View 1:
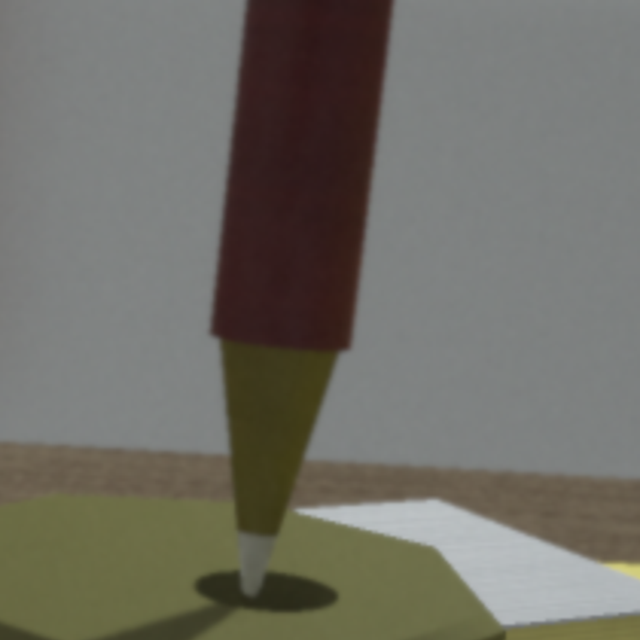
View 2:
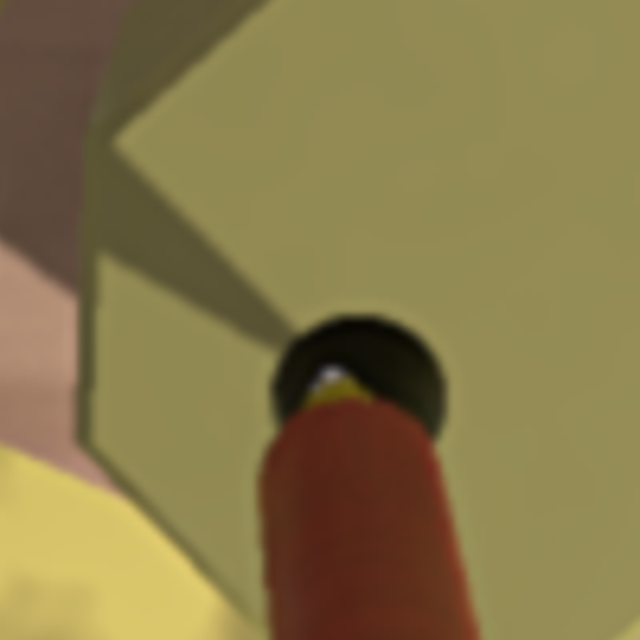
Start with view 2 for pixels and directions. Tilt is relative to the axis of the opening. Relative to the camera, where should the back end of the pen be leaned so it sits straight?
Toward the camera
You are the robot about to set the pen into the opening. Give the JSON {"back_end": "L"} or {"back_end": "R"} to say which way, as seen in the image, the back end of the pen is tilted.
{"back_end": "R"}
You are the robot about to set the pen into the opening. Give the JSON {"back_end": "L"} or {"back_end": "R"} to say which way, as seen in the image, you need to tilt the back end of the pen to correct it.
{"back_end": "L"}
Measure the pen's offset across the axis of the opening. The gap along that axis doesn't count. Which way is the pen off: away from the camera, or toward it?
toward
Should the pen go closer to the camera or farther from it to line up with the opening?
Farther
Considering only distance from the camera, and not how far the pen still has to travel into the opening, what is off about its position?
It is too close to the camera
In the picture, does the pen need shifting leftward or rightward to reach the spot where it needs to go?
It needs shifting rightward.
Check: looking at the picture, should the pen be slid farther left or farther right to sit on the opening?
Farther right
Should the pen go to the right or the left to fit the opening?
It should go to the right.
